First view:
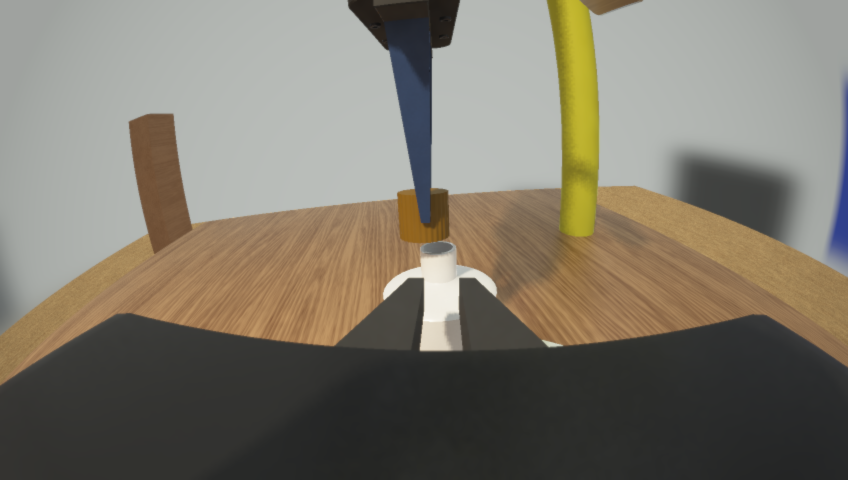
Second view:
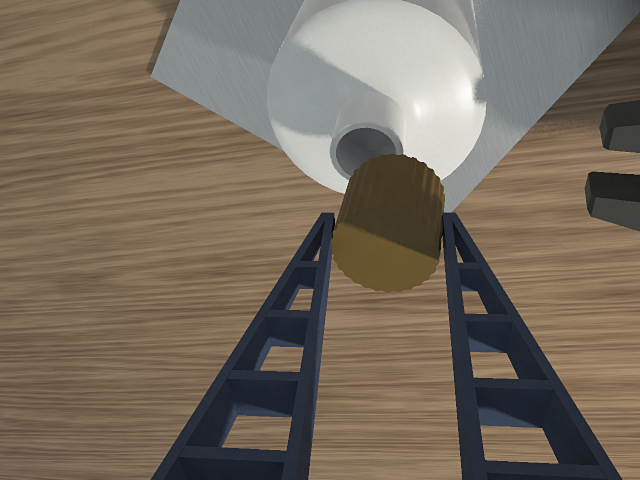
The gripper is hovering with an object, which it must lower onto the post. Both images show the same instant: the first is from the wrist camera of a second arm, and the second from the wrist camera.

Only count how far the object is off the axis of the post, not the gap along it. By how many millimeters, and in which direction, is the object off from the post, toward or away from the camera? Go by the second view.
5.5 mm away from the camera

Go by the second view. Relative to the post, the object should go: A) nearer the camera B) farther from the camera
A

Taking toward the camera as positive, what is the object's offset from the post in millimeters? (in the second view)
-5.5 mm

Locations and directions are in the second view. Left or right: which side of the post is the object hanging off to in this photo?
right

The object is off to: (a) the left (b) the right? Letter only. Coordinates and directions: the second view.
b

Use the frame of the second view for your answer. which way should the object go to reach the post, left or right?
left

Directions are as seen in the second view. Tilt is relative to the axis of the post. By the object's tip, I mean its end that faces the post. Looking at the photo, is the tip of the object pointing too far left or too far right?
It's pointing too far right.
